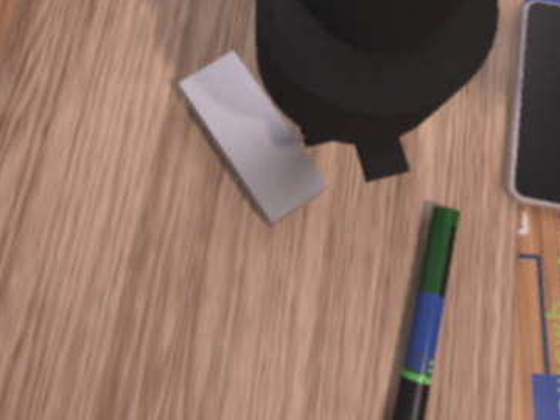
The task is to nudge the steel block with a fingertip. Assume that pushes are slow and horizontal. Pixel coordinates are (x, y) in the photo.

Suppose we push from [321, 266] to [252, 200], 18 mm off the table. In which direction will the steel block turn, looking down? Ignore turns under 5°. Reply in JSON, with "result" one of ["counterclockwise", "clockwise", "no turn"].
{"result": "clockwise"}
